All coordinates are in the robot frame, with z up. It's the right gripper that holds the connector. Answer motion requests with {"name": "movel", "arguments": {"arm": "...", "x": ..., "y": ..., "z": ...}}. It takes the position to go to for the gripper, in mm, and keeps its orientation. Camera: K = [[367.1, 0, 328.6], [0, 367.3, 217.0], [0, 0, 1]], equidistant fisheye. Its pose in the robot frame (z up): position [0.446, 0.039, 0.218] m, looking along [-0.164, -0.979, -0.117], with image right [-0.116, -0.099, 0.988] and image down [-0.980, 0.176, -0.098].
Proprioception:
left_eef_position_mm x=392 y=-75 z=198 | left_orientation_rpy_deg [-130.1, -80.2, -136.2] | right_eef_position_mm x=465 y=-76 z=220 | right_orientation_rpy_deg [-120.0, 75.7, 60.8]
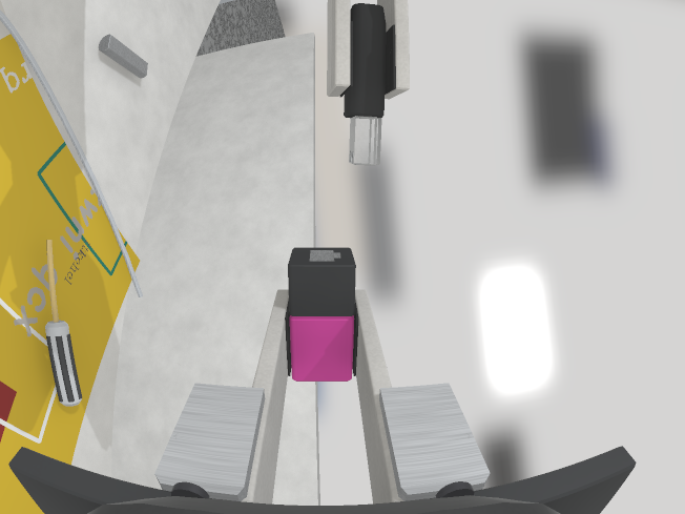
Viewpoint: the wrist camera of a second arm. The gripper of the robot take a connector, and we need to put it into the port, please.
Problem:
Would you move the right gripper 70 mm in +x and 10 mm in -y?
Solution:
{"name": "movel", "arguments": {"arm": "right", "x": 535, "y": -86, "z": 220}}
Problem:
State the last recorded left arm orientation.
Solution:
[-130.1, -80.2, -136.2]
